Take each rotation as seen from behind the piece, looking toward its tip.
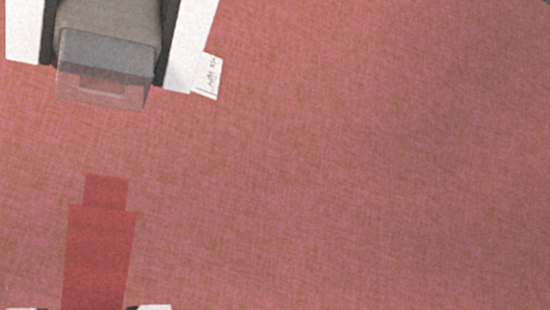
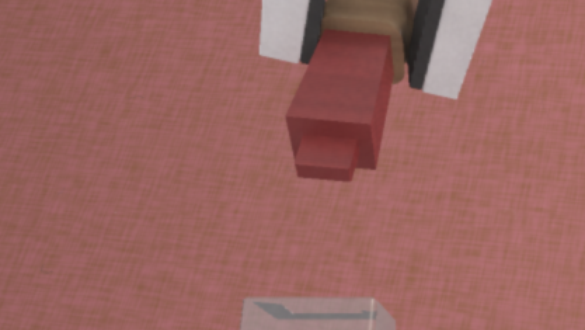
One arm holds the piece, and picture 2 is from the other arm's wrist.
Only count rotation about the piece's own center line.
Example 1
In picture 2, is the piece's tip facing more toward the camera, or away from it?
Toward
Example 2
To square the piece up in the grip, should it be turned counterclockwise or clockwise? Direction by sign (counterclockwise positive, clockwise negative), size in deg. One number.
16.0
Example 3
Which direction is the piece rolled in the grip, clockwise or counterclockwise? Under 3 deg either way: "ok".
Clockwise
